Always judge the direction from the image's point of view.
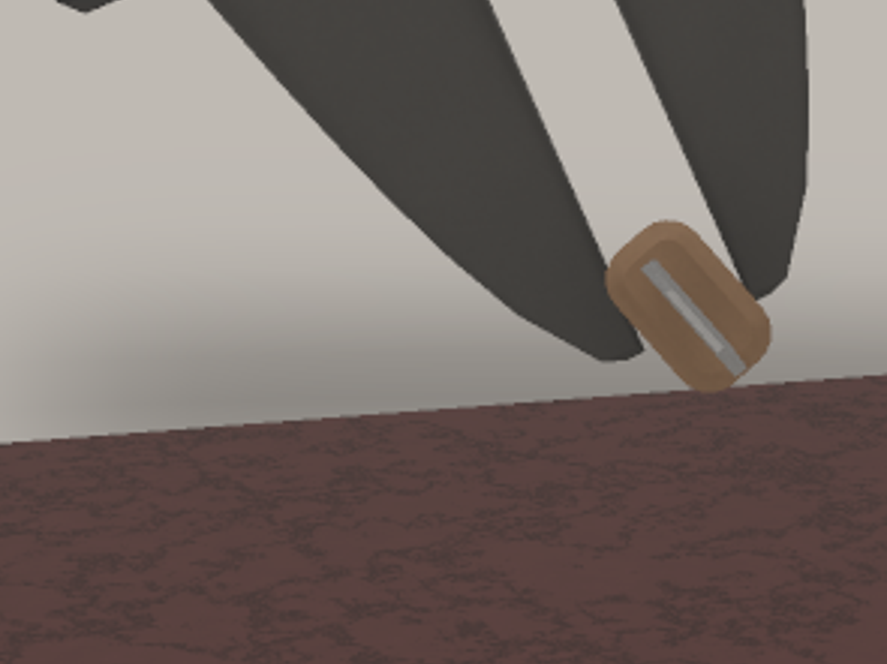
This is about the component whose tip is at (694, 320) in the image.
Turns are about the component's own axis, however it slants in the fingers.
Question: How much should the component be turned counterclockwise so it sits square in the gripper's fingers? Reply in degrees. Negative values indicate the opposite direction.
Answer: -17
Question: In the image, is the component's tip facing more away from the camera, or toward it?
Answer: Toward
